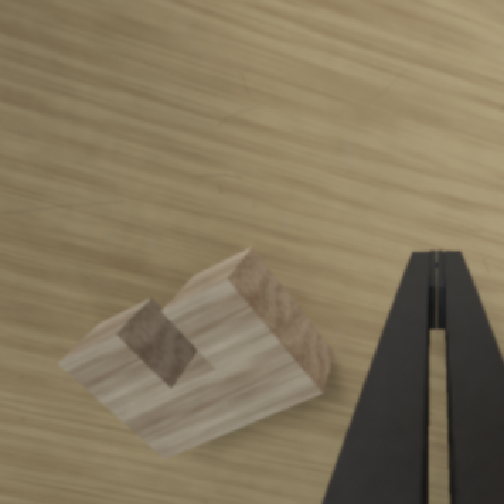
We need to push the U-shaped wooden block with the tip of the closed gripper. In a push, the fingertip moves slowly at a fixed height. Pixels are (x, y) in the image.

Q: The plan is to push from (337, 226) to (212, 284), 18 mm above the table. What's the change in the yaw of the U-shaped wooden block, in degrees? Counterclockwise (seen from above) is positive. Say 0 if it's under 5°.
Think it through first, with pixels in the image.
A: In the image, it goes mostly left.
The center of mass is at (210, 361). Projected to the push's height, it's at (202, 373).
The push's line passes above the center of mass.
Pushing left, above the center of mass, turns it counterclockwise.
Answer: 13
